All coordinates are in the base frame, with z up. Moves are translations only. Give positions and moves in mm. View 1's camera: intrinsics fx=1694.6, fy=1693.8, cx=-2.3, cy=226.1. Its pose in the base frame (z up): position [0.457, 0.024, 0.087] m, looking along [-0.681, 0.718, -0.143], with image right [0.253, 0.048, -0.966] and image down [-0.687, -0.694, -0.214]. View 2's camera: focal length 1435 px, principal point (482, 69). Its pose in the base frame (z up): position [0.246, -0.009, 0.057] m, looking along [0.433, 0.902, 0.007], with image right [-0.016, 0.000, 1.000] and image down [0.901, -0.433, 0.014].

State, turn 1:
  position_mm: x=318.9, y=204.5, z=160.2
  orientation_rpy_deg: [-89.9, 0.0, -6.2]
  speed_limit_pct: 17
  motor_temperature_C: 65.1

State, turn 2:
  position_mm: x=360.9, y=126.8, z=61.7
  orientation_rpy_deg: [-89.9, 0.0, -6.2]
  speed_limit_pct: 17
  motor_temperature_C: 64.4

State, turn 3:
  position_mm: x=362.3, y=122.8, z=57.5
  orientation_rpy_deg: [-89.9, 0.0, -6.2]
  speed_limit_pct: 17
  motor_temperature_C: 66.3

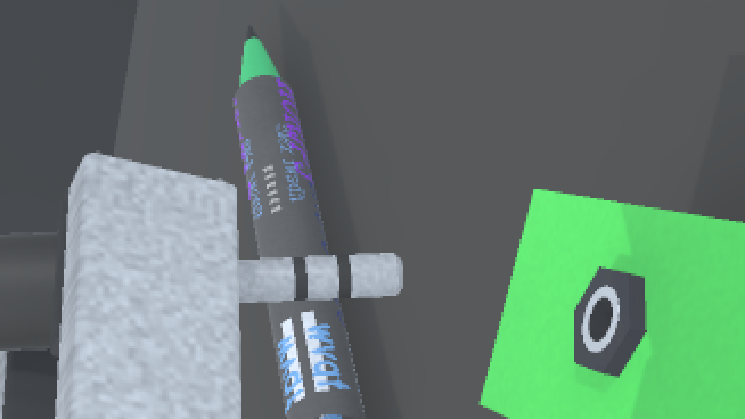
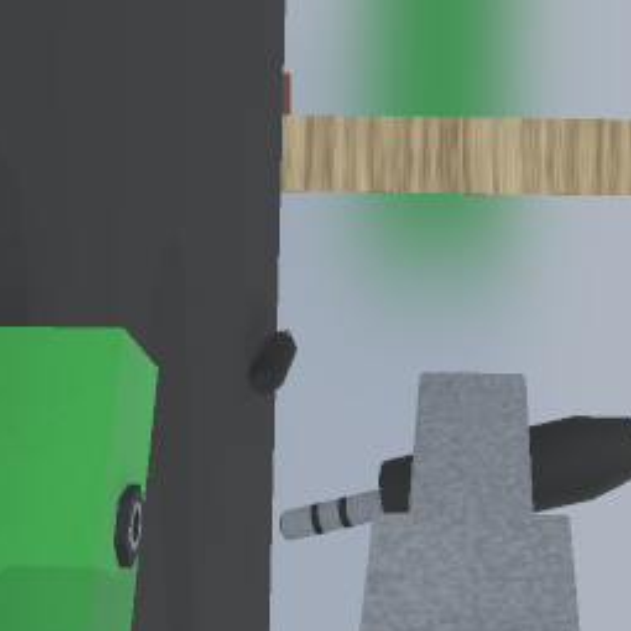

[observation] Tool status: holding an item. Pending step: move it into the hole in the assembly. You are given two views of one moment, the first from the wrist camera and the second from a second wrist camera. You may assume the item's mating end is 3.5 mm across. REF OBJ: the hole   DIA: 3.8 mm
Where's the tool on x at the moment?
362.3 mm

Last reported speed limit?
17%

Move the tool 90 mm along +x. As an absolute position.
x=452.3, y=122.8, z=57.5

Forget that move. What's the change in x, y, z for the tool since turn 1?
x=43.4, y=-81.7, z=-102.7
